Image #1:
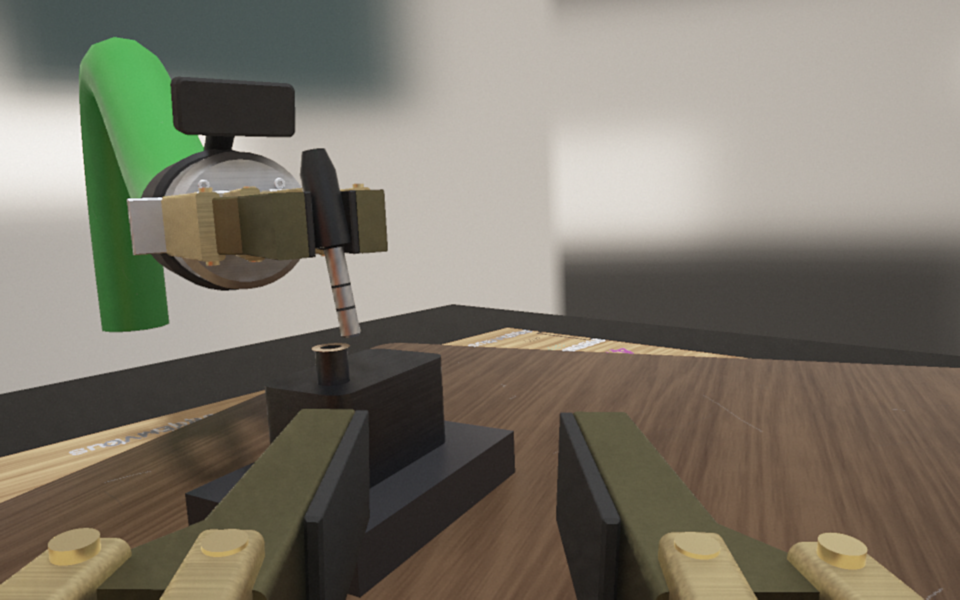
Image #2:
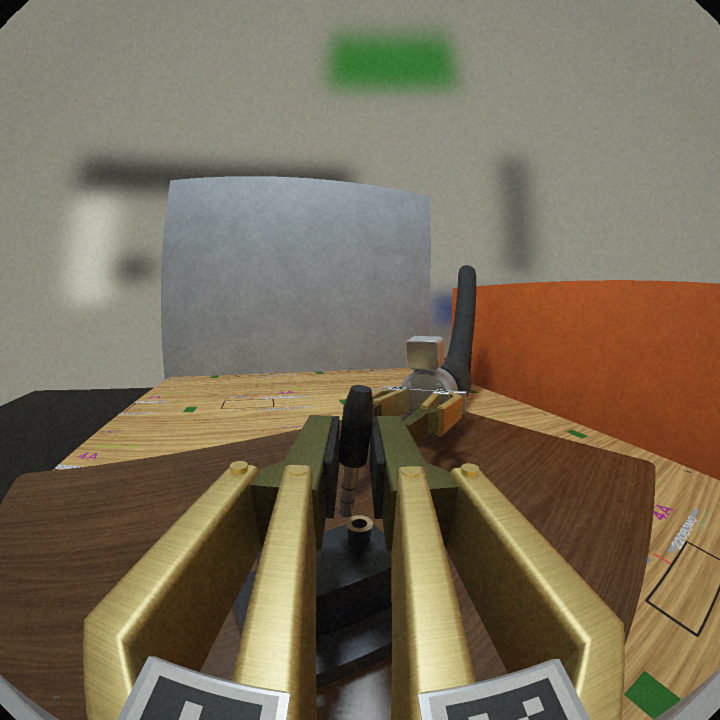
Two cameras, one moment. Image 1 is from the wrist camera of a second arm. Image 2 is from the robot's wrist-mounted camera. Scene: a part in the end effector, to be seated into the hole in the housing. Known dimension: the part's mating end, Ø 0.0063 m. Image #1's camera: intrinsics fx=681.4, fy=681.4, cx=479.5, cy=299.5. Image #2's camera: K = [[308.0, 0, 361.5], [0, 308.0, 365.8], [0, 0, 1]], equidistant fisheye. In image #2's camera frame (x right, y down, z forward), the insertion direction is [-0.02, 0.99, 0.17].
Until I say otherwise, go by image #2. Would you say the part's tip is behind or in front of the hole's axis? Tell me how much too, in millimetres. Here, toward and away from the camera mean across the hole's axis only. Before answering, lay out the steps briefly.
Image #2: bottom at (345, 514), hole at (359, 523)
Image #1: bottom at (351, 336), hole at (330, 347)
Let g be the gap along the axis, d the offset away from image #2's camera, and s the offset to the right in image #2
s ≈ -6.1 mm
In image #2 it looks 4.2 mm out along the axis: 0.78 g + 0.63 d + 0.02 s = 4.2
In image #1 it looks 2.9 mm out along the axis: 0.98 g - 0.19 d - 0.06 s = 2.9
Solving: g = 3.2 mm, d = 3.0 mm
So: behind, 3.0 mm
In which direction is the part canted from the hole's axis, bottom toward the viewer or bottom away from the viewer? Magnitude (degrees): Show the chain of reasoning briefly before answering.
If it were straight, the part would be seen about 53° from end-on
It's seen about 47° from end-on
Its back end leans 53 - 47 = 6° toward the viewer, so its bottom points away from the viewer
So: away, 6°
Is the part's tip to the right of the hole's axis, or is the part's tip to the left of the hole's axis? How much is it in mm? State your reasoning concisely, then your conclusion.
Bottom at (345, 514), hole at (359, 523)
Gap along the axis ≈ 3.1 mm
Pushed straight in, it lands at (345, 519)
Its miss has a component of 13.7 px to the left
Scale that way ≈ 2.25 px/mm
Offset = 13.7 / 2.25 = 6.1 mm
So: left, 6.1 mm
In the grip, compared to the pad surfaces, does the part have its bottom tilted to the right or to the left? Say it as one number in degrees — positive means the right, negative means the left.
-6
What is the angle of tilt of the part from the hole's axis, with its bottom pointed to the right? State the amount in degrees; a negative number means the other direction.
-6
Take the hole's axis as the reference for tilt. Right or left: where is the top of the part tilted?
right
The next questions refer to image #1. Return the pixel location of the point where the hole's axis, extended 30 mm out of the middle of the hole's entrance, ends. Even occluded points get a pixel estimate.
(323, 255)
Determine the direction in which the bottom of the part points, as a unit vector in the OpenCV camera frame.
[0.18, 0.98, 0.11]
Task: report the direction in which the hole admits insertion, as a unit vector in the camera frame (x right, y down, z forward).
[0.04, 0.99, 0.15]
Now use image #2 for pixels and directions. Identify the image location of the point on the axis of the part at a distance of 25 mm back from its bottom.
(351, 469)
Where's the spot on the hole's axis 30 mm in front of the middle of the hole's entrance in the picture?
(360, 465)
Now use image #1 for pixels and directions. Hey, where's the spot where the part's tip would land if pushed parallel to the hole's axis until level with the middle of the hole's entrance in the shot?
(352, 345)
